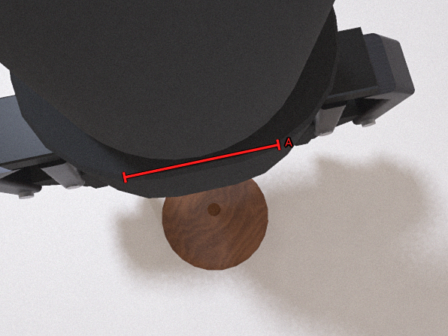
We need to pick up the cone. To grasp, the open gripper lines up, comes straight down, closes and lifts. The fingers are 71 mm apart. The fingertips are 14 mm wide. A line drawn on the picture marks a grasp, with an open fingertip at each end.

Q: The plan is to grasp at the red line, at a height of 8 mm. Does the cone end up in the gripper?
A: No
